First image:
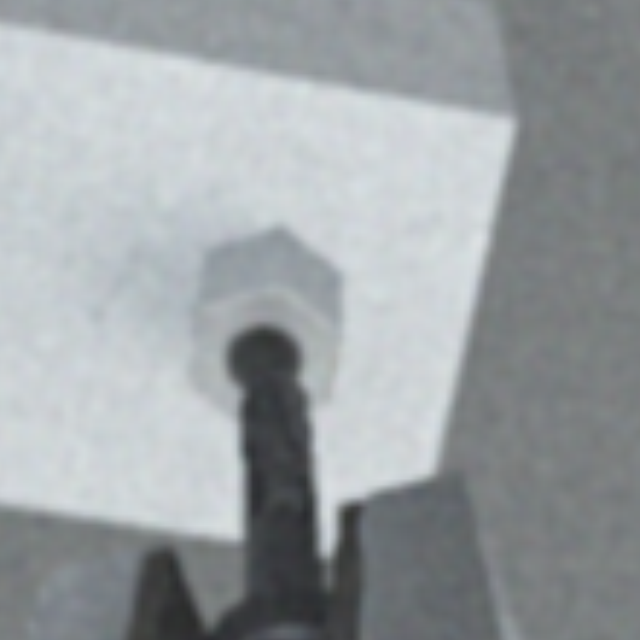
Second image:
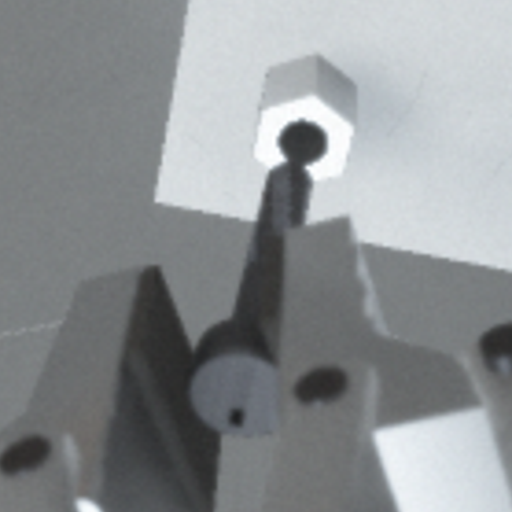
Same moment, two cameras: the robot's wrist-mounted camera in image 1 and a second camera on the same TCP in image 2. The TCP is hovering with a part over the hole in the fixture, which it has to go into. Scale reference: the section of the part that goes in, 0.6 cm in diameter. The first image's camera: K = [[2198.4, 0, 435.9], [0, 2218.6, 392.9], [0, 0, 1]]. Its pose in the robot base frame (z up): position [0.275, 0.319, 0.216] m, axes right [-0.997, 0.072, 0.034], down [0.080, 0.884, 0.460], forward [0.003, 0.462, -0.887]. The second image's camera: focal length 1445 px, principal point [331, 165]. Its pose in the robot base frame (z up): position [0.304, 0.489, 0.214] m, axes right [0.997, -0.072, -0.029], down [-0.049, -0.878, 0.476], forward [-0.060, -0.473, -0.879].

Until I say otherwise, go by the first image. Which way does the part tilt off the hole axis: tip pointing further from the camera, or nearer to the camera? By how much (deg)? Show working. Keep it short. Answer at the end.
Tip at [274, 403]
30 mm back along its center line: [286, 598]
If it were straight, that would be at [261, 605]
The difference has a component of 8.0 px nearer to the camera
At about 12.24 px/mm, that's 8.0 / 12.24 = 0.7 mm
Its tail end leans asin(0.7 / 30) = 1° that way, so its tip points further from the camera
Answer: further, 1°
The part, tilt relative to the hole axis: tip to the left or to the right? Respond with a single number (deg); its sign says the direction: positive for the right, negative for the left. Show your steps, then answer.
Tip at [274, 403]
30 mm back along its center line: [286, 598]
If it were straight, that would be at [261, 605]
The difference has a component of 24.2 px to the right
At about 14.4 px/mm, that's 24.2 / 14.4 = 1.7 mm
Its tail end leans asin(1.7 / 30) = 3° that way, so its tip points to the left
Answer: -3
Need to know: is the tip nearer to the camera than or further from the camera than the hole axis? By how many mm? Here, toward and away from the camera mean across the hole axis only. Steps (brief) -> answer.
The first image: tip at [274, 403], hole at [263, 360]
The second image: tip at [290, 179], hole at [303, 142]
Let g be the gap along the axis, d the offset away from the first image's camera, and s the offset to the right in the first image
s ≈ 1.2 mm
In the first image it looks 3.4 mm out along the axis: 0.45 g + 0.89 d - 0.01 s = 3.4
In the second image it looks 4.8 mm out along the axis: 0.46 g - 0.89 d = 4.8
Solving: g = 9.0 mm, d = -0.7 mm
Answer: nearer, 0.7 mm
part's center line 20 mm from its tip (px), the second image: [270, 268]
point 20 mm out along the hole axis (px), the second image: [295, 221]
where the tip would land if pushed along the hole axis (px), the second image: [293, 146]
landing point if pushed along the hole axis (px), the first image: [278, 354]
